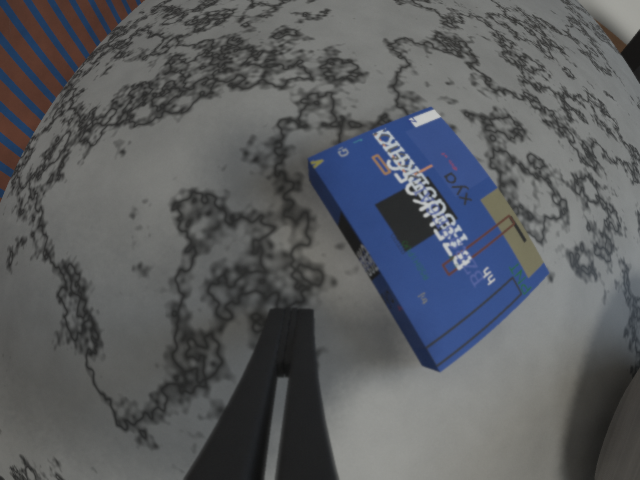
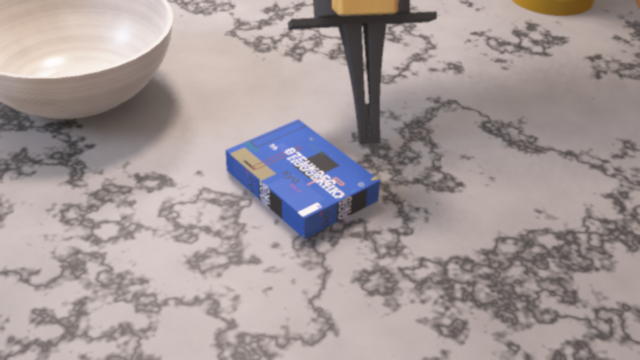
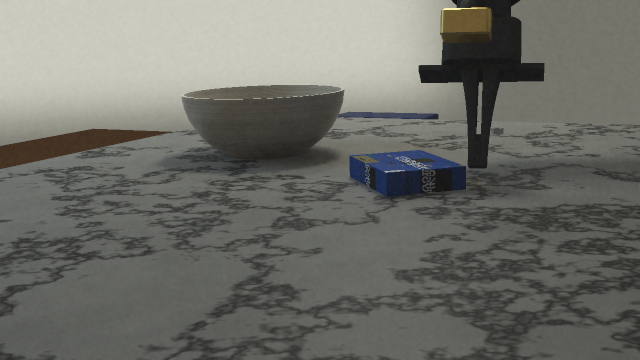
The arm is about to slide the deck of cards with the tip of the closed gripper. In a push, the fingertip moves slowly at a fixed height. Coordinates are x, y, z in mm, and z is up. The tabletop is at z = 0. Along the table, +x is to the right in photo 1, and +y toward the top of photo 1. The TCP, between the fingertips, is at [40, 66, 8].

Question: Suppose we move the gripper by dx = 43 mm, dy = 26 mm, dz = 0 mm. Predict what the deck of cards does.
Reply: It slides along with almost no turn.

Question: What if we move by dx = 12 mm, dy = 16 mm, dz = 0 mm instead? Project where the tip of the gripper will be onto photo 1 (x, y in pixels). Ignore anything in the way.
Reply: [323, 273]
